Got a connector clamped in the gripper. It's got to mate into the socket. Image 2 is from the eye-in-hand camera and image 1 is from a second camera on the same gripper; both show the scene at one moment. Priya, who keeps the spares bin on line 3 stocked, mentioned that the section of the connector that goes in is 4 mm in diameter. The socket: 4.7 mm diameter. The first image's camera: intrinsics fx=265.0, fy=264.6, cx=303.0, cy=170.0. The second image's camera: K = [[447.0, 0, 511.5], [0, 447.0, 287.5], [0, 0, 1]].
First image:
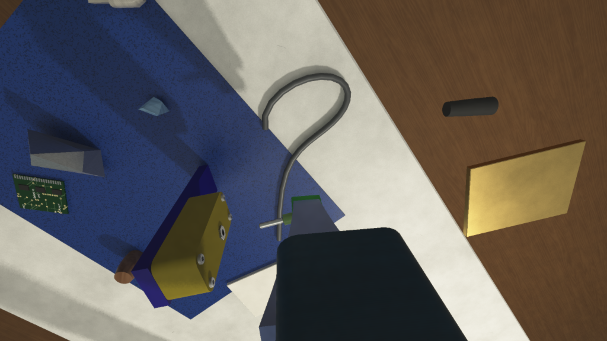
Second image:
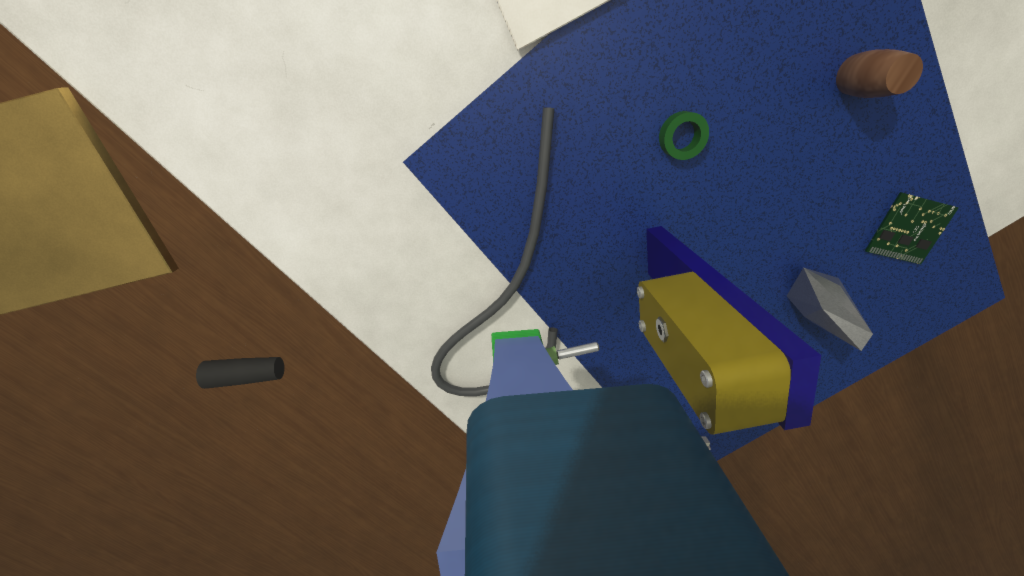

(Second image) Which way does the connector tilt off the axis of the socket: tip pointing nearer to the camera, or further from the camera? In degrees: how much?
2.9° nearer
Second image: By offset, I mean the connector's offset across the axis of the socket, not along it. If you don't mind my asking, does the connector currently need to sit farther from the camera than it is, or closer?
farther
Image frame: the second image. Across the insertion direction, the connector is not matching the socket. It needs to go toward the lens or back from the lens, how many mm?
Back from the lens, 1.3 mm.
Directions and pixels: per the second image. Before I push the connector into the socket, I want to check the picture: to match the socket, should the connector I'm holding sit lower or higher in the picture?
higher
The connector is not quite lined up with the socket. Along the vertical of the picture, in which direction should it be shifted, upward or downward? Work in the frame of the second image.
Upward
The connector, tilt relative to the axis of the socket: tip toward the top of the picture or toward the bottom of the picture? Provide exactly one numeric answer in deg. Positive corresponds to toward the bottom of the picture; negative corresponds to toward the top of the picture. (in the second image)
-1.6
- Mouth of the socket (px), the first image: [223, 232]
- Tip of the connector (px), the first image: [259, 226]
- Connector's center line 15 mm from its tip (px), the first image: [279, 220]
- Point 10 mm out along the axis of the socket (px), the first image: [236, 229]
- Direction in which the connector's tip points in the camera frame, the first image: [-0.97, 0.25, 0.00]
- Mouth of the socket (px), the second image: [660, 329]
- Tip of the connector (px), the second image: [598, 346]
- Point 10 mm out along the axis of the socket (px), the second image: [637, 334]
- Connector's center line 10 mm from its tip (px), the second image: [575, 351]
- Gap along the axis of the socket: 2.74 cm
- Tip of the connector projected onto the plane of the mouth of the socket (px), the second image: [662, 334]
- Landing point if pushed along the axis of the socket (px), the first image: [222, 233]
